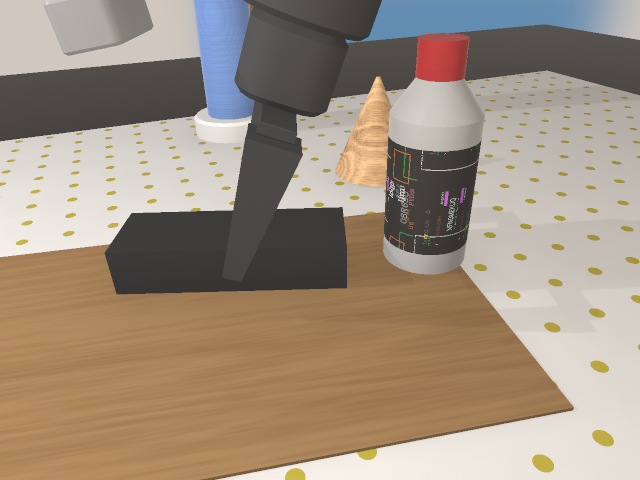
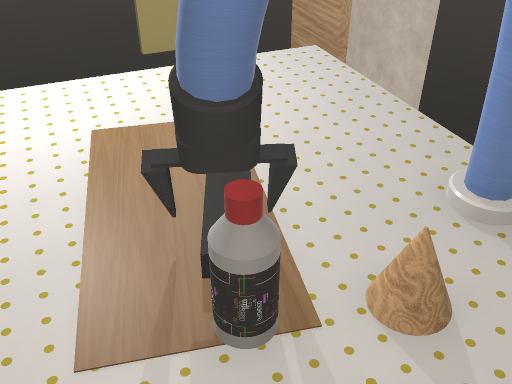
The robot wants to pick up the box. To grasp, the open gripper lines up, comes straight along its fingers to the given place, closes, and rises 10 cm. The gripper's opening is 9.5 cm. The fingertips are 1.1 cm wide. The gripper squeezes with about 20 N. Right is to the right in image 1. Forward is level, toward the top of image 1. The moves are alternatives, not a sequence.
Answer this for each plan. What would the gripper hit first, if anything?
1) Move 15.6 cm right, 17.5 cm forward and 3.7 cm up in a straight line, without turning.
The bottle
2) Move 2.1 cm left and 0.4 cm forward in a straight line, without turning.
Nothing
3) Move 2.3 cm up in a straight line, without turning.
Nothing
